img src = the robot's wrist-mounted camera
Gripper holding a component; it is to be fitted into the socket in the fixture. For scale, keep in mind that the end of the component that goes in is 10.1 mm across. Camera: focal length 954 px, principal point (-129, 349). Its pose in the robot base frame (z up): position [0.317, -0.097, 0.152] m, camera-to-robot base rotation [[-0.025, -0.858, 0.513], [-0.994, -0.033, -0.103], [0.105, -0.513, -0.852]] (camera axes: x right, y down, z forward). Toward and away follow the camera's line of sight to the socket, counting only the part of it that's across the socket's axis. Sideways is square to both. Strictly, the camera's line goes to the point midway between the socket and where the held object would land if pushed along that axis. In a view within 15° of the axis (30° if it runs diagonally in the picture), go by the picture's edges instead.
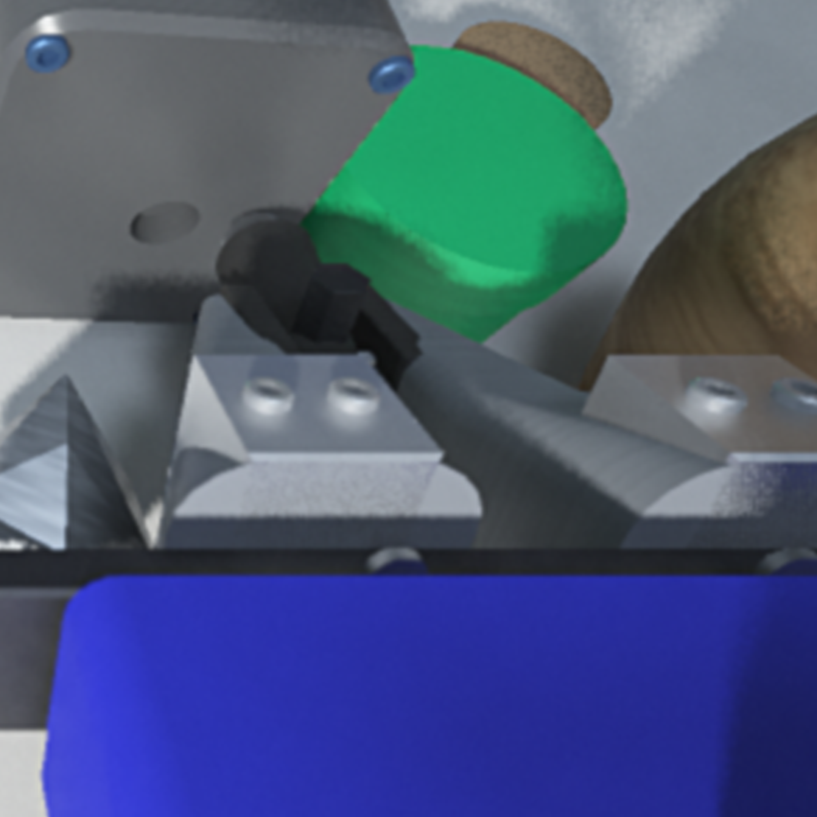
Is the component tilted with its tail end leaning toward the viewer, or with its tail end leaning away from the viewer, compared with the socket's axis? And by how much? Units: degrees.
toward, 19°

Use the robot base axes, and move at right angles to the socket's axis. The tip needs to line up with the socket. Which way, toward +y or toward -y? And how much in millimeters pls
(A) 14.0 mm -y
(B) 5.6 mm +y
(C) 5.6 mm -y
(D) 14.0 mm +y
D

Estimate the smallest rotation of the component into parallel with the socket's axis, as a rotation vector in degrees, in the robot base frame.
[0, -19, 6]

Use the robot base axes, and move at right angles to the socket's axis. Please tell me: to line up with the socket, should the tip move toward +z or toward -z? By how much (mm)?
-z, 1.6 mm

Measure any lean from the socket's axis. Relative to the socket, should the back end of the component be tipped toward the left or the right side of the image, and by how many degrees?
Toward the left side, 4 degrees

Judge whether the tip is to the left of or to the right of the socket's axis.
right

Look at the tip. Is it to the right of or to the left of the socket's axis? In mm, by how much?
right, 12.8 mm

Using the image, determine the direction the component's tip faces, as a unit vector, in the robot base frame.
[0.94, -0.10, -0.32]

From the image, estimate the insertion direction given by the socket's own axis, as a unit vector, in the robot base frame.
[1.00, 0.00, 0.00]

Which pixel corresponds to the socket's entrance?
(164, 223)

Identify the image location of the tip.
(253, 237)

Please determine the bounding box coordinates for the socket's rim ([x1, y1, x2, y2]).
[129, 201, 200, 244]

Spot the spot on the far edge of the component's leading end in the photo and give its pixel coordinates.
(259, 259)

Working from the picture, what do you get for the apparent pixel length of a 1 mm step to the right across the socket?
6.3

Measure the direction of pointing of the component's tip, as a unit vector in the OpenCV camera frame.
[0.05, -0.64, 0.77]

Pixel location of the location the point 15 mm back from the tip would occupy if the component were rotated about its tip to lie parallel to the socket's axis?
(276, 313)

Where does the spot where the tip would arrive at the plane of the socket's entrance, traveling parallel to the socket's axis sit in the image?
(249, 221)
